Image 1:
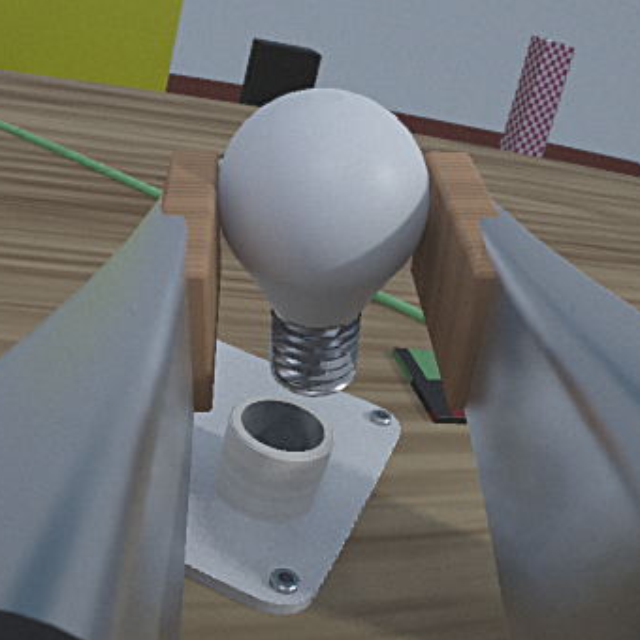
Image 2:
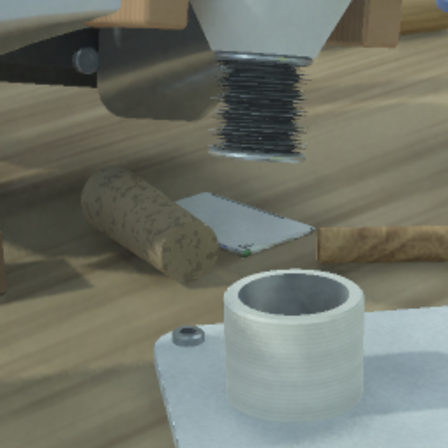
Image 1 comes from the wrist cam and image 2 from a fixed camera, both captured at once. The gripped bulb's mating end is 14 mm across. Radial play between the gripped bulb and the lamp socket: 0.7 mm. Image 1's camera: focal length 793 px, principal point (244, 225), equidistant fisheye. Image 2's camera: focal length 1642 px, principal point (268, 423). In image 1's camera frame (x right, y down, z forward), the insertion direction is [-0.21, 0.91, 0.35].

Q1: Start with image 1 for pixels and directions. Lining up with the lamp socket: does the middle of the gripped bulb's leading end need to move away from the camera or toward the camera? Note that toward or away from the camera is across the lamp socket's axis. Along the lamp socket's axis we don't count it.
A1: away
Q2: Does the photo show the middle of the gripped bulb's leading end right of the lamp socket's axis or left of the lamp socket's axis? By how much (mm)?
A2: 2 mm right
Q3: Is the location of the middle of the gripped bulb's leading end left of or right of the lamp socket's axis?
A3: right
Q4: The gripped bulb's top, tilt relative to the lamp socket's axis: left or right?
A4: left
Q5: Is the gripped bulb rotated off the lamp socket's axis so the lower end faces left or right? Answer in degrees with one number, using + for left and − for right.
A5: -10
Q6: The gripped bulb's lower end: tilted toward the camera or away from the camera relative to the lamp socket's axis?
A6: away
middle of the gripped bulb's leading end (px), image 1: (312, 369)
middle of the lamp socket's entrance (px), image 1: (283, 425)
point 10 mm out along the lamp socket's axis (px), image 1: (296, 378)
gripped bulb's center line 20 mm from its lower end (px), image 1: (319, 264)
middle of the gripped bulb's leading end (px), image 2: (256, 158)
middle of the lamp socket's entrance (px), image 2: (293, 293)
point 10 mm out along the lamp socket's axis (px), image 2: (293, 224)
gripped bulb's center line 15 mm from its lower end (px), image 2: (264, 46)
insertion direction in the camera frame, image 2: [0.01, 0.89, 0.45]
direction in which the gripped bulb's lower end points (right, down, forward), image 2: [-0.07, 0.98, 0.20]
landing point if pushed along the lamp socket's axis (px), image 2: (258, 276)
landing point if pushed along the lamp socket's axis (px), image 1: (286, 453)
